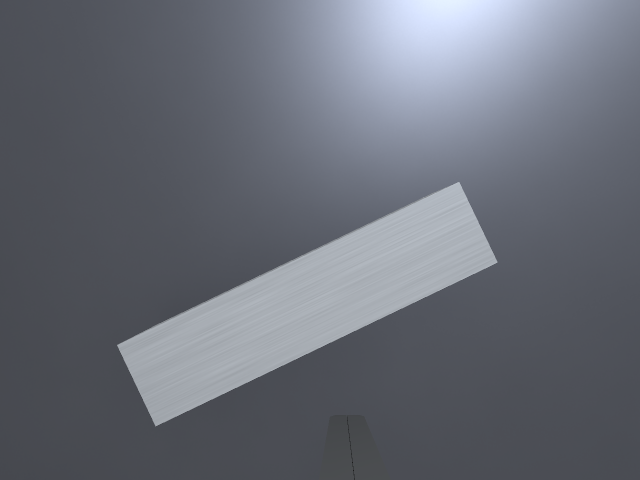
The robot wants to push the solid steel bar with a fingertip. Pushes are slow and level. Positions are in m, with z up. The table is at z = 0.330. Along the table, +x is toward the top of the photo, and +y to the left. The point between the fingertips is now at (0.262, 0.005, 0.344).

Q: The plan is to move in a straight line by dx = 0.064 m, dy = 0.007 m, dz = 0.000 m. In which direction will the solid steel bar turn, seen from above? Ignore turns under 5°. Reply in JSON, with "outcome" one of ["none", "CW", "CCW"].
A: {"outcome": "CCW"}

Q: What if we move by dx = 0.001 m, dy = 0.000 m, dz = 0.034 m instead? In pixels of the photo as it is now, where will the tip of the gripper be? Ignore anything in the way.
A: (356, 477)
